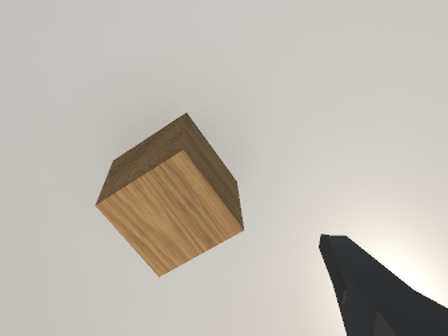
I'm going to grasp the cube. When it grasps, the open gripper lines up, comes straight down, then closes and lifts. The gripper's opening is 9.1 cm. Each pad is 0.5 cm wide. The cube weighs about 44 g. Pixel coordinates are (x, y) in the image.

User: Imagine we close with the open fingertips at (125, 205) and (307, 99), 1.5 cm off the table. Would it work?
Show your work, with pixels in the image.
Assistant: Way in: clear.
The fingers overlap it by 2.7 cm from their tips.
Width at the pads: 4.2 cm
Once gripped, the pads press on it about 5° from head-on.
Weight: about 44 g
Center of mass: (173, 192), 0.4 cm horizontally from the middle of where it's gripped
The pads can hold that.
Answer: Yes
